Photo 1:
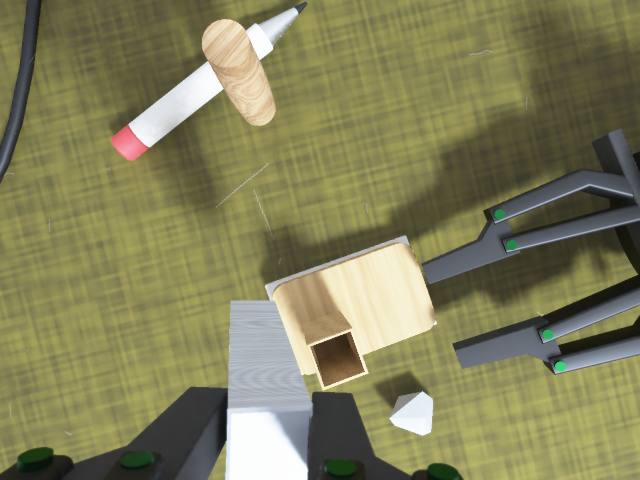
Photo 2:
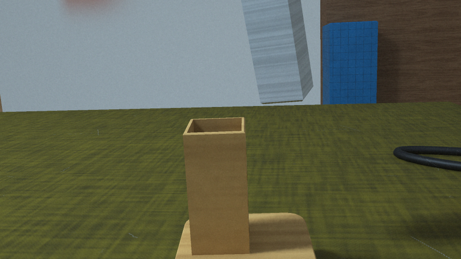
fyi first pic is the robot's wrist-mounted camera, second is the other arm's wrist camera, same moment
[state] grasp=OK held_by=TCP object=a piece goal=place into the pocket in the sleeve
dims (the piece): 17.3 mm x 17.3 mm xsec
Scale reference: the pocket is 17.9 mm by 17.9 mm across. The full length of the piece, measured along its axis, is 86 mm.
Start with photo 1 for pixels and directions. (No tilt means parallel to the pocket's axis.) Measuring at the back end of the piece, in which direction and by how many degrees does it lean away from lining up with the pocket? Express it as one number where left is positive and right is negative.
-7°

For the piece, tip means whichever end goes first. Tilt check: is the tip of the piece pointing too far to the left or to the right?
left

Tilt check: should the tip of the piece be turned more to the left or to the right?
right

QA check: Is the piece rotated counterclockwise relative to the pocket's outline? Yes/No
No

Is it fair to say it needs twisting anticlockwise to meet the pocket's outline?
Yes

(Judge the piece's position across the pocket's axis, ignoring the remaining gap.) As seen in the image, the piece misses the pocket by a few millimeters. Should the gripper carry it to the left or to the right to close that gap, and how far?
To the right, 34.8 mm

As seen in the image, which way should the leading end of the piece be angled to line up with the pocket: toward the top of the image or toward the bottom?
bottom

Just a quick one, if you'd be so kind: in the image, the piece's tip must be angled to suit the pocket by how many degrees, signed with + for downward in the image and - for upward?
+7°

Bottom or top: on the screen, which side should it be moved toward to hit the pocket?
bottom

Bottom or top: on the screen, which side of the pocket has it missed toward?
top

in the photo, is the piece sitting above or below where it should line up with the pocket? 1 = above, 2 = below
1
